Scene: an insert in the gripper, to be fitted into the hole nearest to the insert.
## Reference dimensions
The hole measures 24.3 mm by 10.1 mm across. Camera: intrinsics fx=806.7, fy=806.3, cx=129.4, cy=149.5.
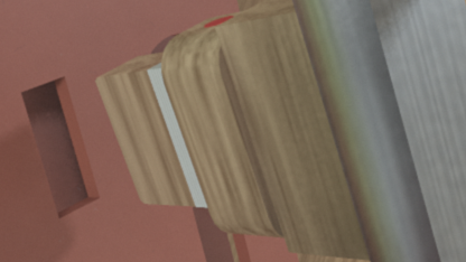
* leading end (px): (136, 130)
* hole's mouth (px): (61, 147)
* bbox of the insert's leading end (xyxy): [95, 60, 174, 200]
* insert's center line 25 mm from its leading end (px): (242, 124)
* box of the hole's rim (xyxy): [20, 76, 99, 218]
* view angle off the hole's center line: 36 degrees
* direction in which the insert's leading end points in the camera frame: [-0.64, 0.02, 0.77]
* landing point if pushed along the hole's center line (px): (90, 132)
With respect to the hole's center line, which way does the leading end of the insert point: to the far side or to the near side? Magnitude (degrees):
0 degrees
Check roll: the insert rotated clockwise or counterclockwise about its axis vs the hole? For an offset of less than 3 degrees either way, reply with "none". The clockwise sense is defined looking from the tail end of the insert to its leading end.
counterclockwise
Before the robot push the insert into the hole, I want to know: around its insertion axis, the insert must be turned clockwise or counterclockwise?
Clockwise
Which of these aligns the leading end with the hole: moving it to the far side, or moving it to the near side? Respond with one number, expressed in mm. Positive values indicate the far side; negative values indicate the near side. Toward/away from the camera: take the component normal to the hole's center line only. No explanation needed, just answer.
-6.7
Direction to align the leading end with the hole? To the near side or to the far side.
near side
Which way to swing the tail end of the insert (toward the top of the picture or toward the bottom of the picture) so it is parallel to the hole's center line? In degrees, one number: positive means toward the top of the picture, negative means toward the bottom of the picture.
-1
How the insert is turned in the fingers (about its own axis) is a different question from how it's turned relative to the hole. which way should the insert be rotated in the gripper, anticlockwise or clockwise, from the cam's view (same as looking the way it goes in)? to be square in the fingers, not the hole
clockwise
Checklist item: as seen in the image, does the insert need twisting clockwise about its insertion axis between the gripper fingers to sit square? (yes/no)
Yes
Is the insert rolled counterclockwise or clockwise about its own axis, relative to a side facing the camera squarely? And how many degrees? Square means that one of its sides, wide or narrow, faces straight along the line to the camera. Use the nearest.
22 degrees counterclockwise
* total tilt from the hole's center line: 1 degree
